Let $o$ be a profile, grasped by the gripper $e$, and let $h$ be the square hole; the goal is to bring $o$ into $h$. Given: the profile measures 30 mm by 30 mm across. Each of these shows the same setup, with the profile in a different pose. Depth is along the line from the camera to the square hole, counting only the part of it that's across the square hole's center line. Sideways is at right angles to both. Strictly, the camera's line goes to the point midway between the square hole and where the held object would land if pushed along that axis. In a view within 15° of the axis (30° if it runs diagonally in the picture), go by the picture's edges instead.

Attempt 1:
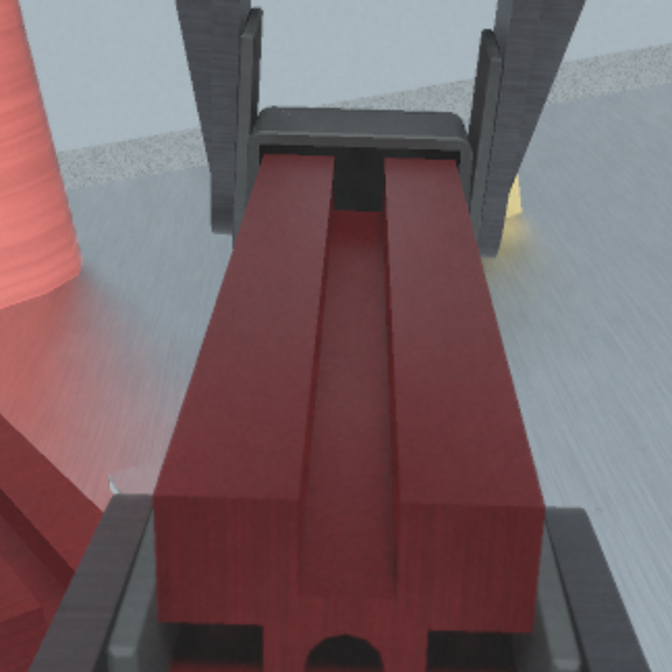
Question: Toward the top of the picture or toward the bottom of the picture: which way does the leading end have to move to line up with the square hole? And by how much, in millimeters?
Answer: 0.0 mm

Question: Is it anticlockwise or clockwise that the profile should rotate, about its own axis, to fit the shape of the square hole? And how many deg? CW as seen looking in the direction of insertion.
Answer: 0°

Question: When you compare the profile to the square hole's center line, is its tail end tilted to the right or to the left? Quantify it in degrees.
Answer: 0°

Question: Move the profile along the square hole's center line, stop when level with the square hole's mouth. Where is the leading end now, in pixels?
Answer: [356, 247]

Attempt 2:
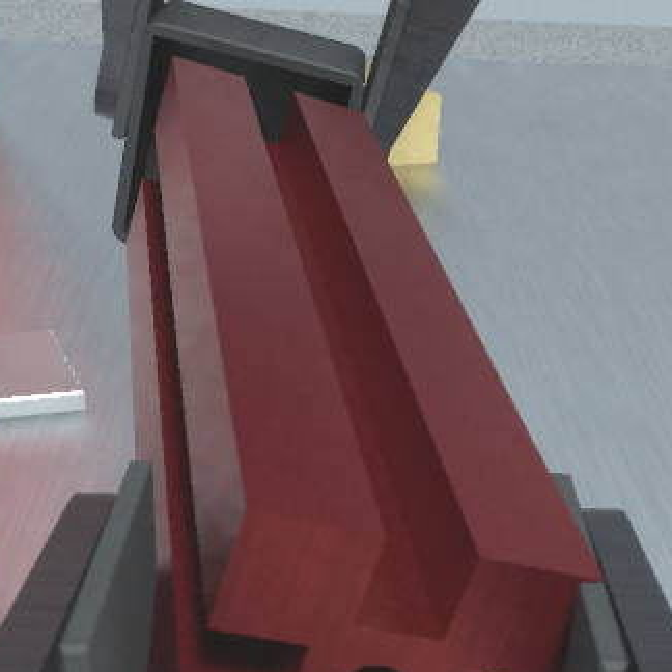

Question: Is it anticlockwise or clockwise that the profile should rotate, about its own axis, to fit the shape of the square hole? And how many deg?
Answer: 5° anticlockwise

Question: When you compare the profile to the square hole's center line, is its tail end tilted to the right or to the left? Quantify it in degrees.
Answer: 10° right

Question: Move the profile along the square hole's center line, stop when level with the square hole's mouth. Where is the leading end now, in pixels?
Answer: [248, 162]

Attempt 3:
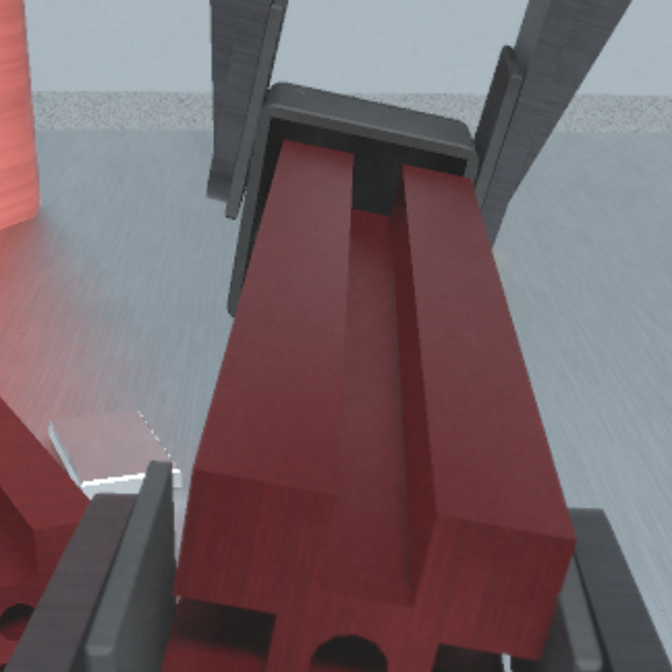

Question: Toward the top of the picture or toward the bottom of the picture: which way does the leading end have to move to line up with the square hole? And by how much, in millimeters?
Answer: 1.5 mm up

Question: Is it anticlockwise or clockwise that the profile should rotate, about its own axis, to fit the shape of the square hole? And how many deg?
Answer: 0°

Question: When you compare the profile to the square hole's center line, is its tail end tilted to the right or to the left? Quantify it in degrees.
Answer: 0°

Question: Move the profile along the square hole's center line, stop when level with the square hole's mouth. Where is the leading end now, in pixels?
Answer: [359, 246]

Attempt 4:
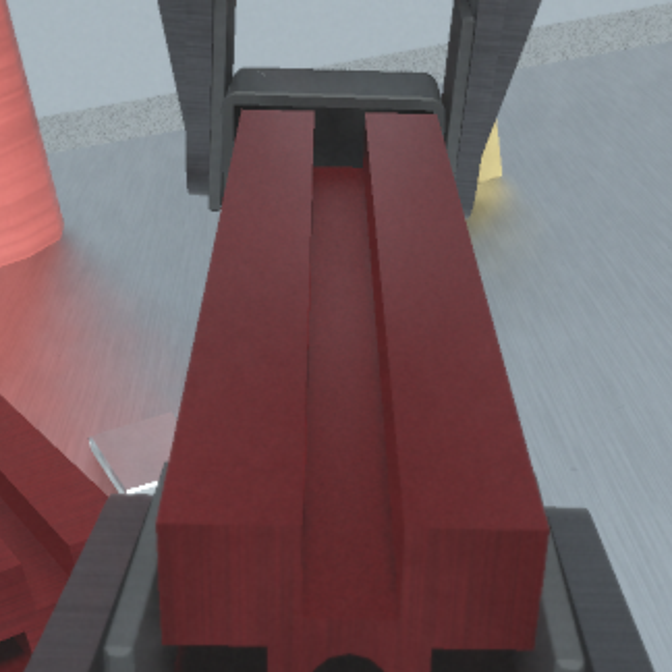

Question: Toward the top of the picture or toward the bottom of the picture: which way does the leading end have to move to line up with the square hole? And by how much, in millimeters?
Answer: 2.0 mm down

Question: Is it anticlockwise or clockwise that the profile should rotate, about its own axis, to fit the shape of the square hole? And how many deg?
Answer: 0°

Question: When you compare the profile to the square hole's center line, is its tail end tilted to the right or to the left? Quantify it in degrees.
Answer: 1° right

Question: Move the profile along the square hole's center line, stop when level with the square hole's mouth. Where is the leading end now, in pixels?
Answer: [337, 195]

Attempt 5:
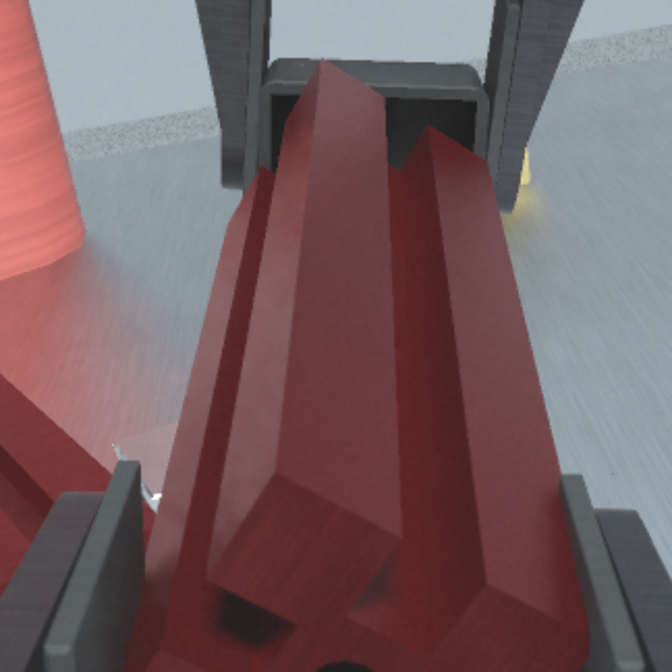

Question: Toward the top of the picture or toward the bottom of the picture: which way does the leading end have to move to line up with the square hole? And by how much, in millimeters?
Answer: 1.7 mm down

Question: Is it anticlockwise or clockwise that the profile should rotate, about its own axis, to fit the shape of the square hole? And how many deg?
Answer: 29° anticlockwise

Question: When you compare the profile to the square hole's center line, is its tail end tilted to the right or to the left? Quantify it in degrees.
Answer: 0°

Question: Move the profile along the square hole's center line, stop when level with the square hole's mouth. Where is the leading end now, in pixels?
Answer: [355, 190]

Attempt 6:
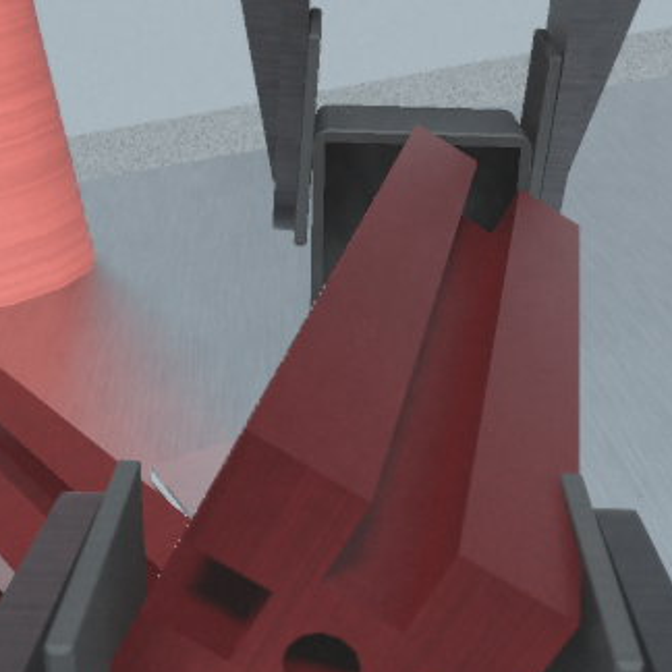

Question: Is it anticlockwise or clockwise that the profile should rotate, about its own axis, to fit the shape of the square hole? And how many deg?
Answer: 28° anticlockwise

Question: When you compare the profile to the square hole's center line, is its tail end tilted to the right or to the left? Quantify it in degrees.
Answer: 8° left

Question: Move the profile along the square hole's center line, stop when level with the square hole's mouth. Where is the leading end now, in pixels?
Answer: [444, 239]
